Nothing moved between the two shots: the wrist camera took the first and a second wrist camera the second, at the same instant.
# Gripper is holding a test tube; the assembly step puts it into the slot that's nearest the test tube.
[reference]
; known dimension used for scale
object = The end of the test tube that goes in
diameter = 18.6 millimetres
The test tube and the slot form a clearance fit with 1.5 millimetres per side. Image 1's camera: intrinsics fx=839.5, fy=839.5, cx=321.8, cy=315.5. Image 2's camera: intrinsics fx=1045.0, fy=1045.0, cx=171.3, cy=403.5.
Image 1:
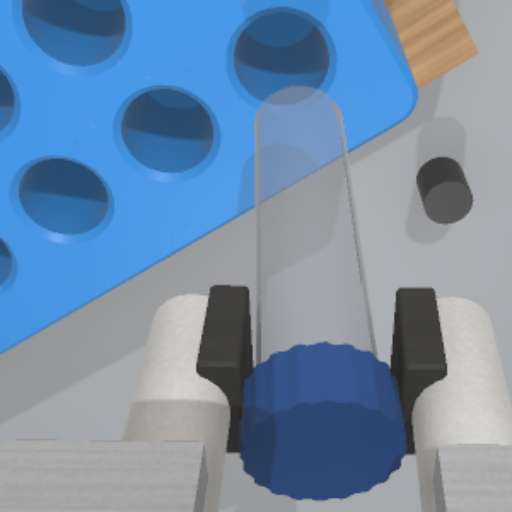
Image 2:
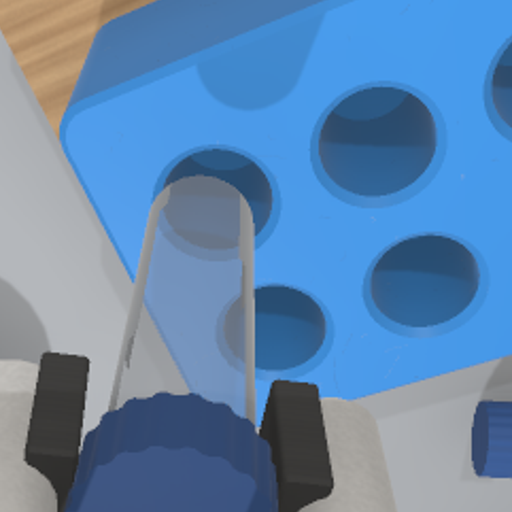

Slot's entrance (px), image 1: x=281, y=63
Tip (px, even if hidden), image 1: x=298, y=123
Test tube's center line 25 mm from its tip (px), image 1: x=304, y=193
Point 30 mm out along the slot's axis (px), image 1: x=285, y=122
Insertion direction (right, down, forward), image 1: [-0.06, -0.62, 0.78]
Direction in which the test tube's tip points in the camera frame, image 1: [-0.06, -0.70, 0.71]
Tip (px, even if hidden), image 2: x=200, y=224
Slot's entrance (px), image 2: x=216, y=205
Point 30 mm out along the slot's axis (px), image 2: x=208, y=286
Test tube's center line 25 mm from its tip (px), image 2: x=194, y=286
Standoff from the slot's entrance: 18.8 mm
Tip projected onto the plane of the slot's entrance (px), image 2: x=206, y=176
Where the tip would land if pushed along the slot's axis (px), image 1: x=295, y=86
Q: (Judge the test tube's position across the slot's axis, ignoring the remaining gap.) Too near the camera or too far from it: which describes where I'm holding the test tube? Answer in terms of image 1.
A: Too far from it.
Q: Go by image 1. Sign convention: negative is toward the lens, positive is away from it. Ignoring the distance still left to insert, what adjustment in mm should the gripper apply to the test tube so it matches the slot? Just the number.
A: -5.7
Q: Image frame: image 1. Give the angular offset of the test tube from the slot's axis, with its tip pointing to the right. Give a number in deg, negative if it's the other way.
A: 1
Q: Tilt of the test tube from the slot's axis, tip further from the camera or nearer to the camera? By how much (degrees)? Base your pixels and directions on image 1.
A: 6° nearer
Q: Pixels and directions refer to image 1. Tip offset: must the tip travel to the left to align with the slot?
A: Yes
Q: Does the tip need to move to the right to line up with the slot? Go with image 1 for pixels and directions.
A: No
